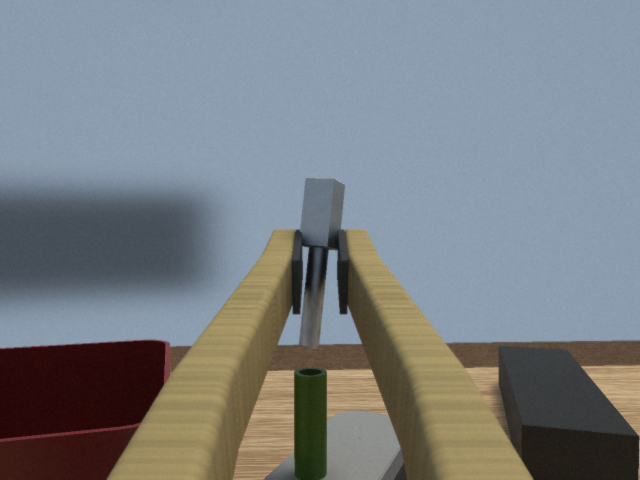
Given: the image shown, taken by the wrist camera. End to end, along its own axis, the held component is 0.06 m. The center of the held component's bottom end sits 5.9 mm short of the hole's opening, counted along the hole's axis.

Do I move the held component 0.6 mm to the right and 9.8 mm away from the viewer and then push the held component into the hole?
Not yet. That move goes the wrong way. Swing the held component's tail end 6° to the left and 6° toward the viewer, pivoting on its tip. Shift the held component 0.6 mm to the right and 9.8 mm toward the viewer. Then slide it straight in.
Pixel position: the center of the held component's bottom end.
(308, 347)
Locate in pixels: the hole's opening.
(310, 372)
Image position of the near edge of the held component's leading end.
(308, 348)
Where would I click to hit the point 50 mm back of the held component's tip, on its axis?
(322, 208)
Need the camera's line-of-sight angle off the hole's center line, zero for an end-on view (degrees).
74°
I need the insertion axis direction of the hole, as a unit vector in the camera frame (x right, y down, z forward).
[0.00, 1.00, 0.03]
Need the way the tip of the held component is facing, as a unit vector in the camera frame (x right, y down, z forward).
[-0.10, 0.99, -0.07]
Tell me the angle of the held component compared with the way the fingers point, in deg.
115°
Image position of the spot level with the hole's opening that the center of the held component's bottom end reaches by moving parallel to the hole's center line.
(308, 364)
